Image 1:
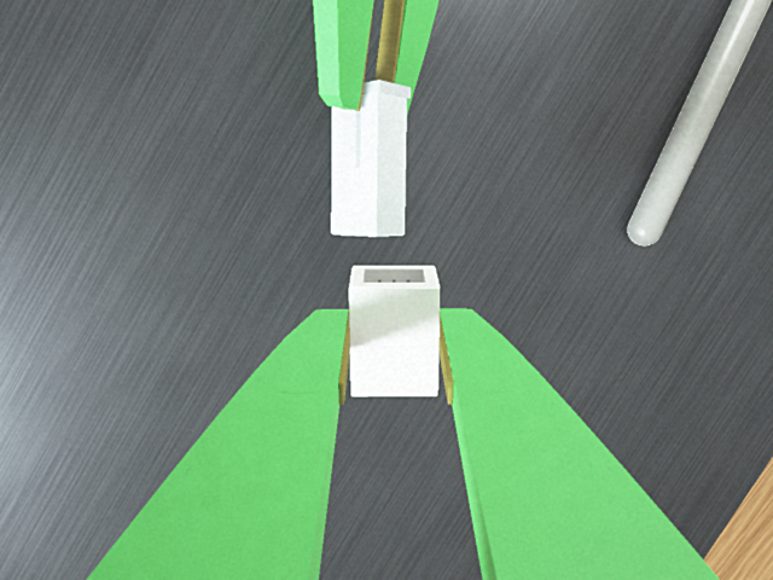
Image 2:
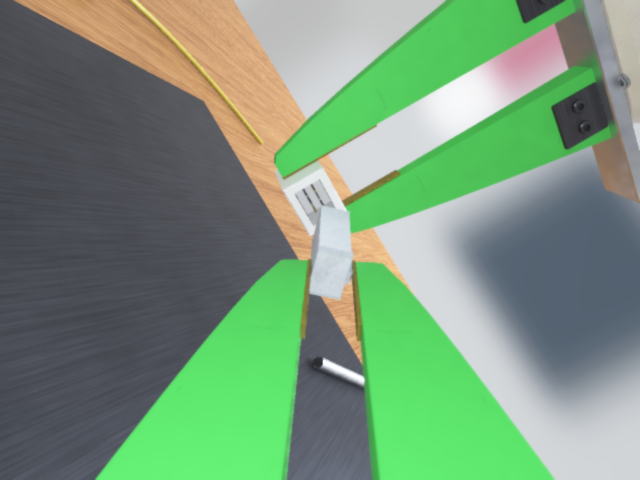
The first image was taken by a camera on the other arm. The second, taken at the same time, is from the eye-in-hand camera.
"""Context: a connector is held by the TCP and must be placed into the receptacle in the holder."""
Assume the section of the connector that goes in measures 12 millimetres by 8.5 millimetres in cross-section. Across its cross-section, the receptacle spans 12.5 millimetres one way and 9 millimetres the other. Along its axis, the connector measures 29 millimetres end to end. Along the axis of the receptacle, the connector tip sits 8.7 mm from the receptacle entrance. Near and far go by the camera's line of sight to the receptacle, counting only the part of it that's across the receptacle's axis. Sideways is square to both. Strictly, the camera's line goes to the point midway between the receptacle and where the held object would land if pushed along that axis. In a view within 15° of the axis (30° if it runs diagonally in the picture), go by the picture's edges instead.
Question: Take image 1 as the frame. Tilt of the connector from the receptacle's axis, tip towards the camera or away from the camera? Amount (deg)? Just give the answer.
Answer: Towards, 13°
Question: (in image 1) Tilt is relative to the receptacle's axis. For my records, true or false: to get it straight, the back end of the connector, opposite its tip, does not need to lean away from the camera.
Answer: True
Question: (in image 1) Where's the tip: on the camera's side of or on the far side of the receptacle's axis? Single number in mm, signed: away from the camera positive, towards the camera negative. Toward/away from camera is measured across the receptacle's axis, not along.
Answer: -0.3
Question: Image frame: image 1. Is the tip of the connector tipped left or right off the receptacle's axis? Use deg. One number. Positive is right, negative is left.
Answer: -1
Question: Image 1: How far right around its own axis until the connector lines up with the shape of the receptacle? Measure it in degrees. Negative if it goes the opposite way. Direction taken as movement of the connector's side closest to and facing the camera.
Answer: 41
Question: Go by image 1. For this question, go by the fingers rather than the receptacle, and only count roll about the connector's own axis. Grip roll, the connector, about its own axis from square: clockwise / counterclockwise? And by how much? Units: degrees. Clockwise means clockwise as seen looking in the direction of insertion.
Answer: Clockwise, 12°
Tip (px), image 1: (367, 235)
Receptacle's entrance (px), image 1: (394, 275)
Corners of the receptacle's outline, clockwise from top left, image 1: (364, 269), (423, 268), (425, 282), (362, 282)
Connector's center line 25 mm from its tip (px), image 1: (369, 107)
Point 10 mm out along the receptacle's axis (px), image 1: (394, 228)
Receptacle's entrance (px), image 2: (316, 203)
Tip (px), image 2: (330, 225)
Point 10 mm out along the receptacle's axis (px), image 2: (322, 213)
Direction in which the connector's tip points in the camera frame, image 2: [0.02, -0.45, 0.89]
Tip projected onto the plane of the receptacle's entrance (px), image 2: (325, 216)
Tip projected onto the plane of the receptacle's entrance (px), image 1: (368, 276)
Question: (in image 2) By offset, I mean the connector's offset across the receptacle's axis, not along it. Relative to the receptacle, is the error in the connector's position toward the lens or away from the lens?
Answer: Away from the lens
